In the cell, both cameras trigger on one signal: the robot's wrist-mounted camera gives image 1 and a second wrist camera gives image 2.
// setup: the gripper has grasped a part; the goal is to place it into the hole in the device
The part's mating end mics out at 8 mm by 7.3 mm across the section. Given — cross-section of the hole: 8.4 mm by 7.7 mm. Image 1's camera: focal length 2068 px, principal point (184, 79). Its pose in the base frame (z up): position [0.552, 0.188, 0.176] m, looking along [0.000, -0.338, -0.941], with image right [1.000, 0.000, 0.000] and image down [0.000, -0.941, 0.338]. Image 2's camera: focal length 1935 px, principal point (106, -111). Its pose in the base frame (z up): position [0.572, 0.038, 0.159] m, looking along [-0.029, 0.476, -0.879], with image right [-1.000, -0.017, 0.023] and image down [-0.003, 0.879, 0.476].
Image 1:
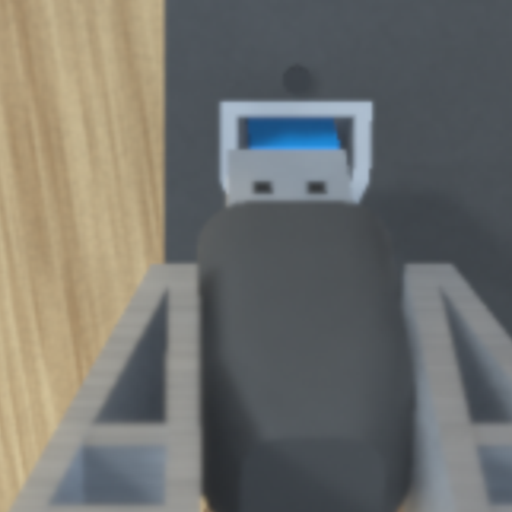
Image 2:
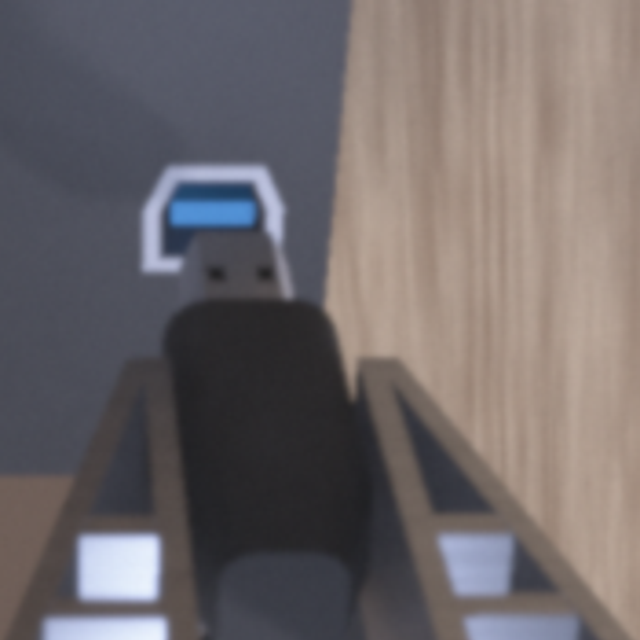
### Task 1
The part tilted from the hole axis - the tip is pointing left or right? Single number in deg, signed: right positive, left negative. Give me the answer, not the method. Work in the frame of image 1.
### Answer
1
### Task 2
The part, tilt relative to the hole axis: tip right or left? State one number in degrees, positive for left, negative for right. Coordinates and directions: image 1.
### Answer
-1
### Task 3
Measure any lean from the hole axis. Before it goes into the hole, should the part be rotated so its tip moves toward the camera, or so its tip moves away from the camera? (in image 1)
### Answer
It should be rotated so its tip moves away from the camera.
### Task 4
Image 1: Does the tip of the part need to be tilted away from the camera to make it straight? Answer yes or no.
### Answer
yes
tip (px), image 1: (284, 195)
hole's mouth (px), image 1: (295, 166)
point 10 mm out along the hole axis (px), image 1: (302, 223)
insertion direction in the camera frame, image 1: [0.00, -0.34, 0.94]
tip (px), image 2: (232, 271)
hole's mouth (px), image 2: (213, 219)
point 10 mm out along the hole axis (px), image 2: (223, 305)
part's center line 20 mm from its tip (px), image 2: (258, 447)
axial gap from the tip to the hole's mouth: 5.9 mm
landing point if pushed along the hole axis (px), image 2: (226, 222)
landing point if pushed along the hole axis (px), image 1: (281, 162)
